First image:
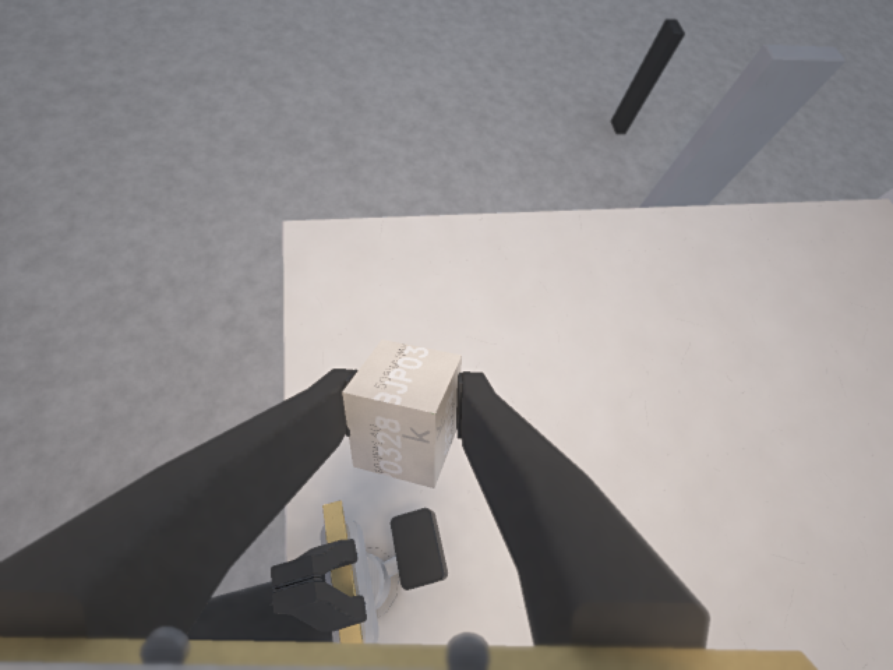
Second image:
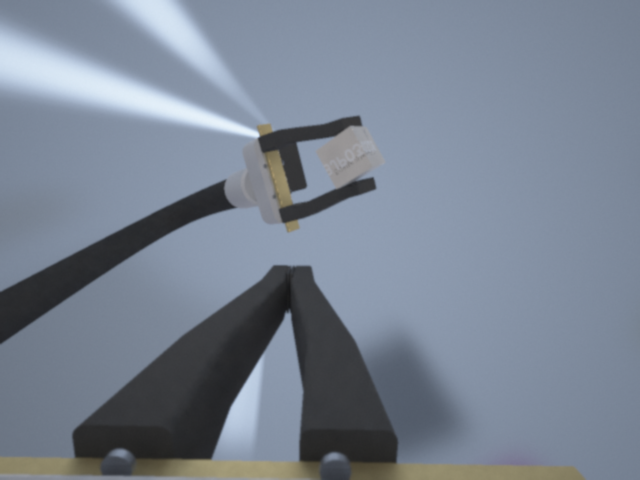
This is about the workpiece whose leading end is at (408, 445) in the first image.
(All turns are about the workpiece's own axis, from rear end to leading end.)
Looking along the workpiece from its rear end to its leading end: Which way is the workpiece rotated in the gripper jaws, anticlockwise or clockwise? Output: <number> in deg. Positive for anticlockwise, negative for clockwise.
-16
